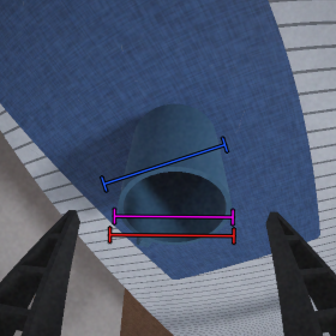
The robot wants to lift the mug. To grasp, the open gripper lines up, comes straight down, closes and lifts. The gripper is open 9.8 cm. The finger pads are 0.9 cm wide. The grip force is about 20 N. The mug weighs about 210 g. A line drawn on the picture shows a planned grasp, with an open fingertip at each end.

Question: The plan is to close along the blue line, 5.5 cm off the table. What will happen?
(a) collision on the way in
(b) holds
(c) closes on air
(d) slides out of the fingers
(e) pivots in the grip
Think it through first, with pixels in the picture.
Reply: Open fingertips: (104, 184) and (224, 144)
Way in: clear.
The fingers overlap it by 3.3 cm from their tips.
Width at the pads: 7.4 cm
Once gripped, the pads press on it about 10° from head-on.
Weight: about 210 g
Center of mass: (171, 171), 2.3 cm horizontally from the middle of where it's gripped
The pads can hold that.
Answer: b
